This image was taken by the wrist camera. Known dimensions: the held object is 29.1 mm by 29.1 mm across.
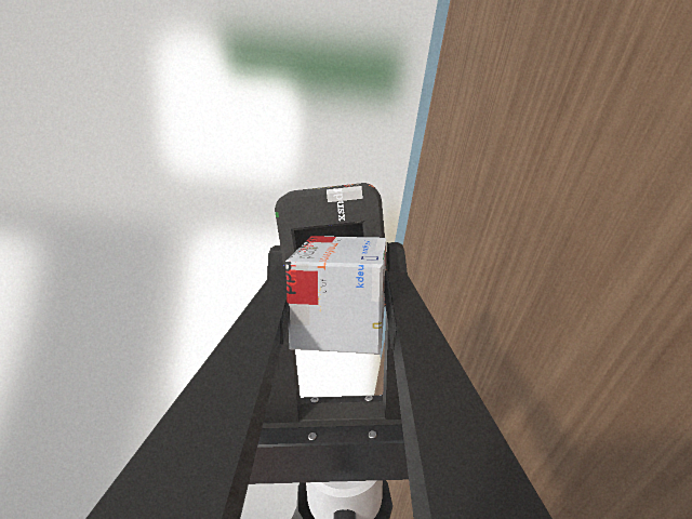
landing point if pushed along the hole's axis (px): (348, 260)
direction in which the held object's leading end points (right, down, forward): [0.12, -0.26, 0.96]
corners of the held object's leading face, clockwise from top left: (314, 237), (383, 239), (382, 305), (315, 302)
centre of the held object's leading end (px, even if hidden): (348, 272)

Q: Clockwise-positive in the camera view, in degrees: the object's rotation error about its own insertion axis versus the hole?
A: 6°

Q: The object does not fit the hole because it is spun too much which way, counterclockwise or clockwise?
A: clockwise

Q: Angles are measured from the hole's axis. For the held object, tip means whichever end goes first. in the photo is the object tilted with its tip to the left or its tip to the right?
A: right

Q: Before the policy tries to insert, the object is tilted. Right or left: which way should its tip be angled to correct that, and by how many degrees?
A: Left, 7 degrees

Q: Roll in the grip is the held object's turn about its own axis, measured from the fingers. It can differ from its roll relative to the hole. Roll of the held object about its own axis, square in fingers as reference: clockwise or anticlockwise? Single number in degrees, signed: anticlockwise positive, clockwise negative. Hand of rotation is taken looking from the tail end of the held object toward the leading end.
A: 3

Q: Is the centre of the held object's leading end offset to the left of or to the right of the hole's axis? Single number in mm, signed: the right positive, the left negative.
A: 7.2

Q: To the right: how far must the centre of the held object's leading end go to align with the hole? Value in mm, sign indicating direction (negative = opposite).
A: -7.2
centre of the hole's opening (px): (332, 260)
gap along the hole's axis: 17.4 mm
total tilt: 7°
